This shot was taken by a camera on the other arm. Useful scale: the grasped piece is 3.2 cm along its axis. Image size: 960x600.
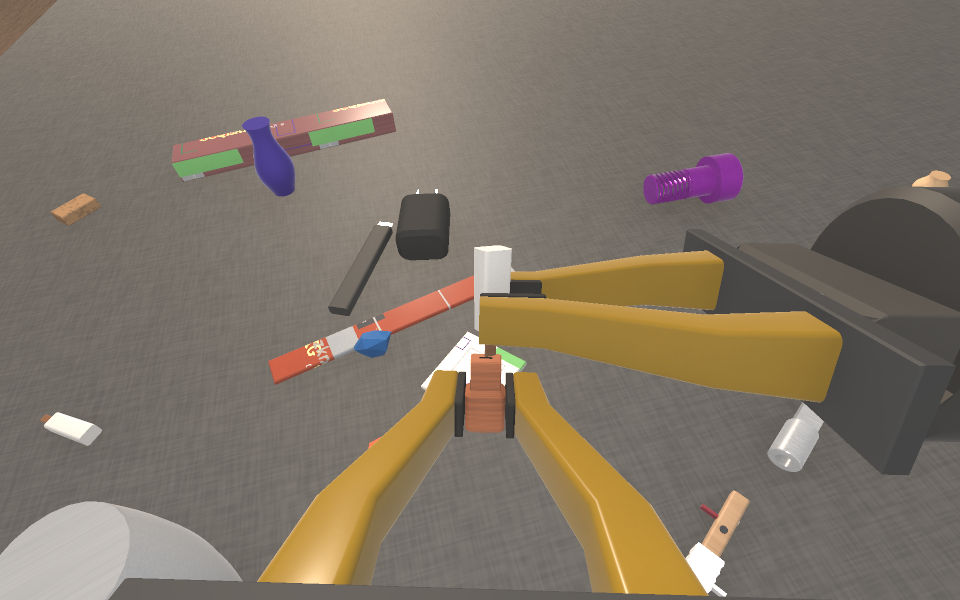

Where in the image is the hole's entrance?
[486, 357]

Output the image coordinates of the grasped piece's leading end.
[490, 355]

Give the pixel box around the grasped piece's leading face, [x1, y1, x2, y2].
[484, 354, 496, 357]

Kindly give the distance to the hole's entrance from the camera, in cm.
14.0 cm

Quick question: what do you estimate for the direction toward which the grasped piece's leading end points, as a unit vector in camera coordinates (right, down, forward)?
[-0.02, 0.96, 0.29]

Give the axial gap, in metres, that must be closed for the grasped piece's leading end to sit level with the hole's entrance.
0.000 m

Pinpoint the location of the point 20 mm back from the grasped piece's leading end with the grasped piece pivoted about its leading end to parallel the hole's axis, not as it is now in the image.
[491, 291]

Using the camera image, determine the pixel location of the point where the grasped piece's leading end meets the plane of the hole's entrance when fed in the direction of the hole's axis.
[490, 356]

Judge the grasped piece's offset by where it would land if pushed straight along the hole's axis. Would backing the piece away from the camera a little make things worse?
Yes

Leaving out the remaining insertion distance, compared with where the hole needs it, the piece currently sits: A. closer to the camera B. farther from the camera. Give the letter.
B

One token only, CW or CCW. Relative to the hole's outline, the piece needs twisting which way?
CW

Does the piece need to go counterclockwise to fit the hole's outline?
No

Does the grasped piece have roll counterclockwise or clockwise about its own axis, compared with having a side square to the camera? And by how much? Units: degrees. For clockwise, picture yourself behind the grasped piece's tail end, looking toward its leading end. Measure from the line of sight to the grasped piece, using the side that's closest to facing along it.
Can't tell exactly from this view: probably between 0 degrees and 37 degrees counterclockwise. A closer look or another angle would help.

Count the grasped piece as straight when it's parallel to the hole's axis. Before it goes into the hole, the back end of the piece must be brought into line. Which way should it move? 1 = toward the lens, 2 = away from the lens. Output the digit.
1

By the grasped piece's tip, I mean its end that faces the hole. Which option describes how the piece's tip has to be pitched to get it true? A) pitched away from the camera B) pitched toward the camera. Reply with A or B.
A

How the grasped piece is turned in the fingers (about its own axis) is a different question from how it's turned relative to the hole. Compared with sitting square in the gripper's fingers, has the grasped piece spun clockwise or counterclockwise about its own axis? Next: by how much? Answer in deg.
Hard to tell from this view: probably between 1 degree clockwise and 36 degrees counterclockwise. I'd look again from closer, or from another side.

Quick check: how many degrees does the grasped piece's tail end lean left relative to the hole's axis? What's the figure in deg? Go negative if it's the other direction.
0
